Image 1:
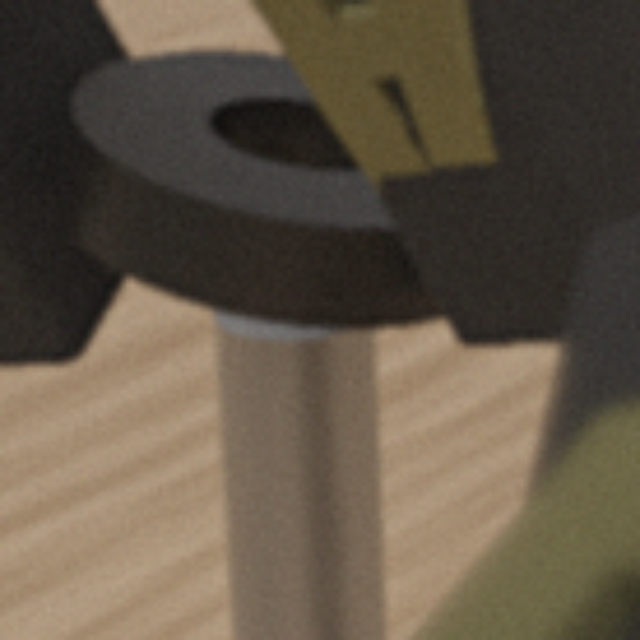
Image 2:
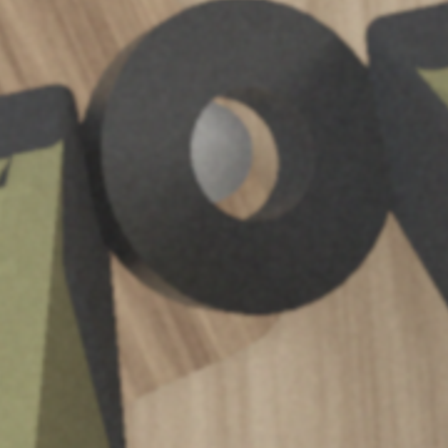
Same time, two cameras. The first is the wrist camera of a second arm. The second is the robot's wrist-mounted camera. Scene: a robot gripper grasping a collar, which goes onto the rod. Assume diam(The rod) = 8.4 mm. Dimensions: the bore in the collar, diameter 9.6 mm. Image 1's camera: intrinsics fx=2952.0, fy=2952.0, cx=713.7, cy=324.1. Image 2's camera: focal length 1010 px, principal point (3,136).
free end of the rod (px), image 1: (294,311)
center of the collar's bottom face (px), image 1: (286,234)
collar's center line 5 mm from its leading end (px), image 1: (301,144)
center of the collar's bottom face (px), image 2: (220,160)
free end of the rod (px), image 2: (201,152)
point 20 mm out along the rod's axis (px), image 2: (276,141)
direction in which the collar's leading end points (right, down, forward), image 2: [-0.23, 0.11, 0.97]
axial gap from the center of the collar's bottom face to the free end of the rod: 4 mm
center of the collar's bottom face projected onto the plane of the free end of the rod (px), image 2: (206,161)
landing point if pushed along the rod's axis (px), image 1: (290,317)
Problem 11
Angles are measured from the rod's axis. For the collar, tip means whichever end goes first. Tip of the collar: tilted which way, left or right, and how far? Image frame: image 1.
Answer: 11° to the left
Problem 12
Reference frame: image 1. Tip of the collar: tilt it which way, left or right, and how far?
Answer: 11° to the right
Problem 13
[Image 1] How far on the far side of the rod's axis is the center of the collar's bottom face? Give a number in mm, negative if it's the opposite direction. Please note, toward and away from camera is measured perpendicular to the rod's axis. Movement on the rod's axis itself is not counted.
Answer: -1
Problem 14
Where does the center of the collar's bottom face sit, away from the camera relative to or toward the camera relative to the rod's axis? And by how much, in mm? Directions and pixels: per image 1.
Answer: 1 mm toward
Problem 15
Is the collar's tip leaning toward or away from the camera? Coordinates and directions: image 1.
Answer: It's leaning away from the camera.
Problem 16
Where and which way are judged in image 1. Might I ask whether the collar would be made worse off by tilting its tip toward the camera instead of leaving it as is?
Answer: No
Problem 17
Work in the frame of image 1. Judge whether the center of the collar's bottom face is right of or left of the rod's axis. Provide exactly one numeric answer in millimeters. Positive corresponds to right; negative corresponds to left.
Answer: 0
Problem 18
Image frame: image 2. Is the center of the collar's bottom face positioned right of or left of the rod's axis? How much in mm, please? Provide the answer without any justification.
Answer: 0 mm
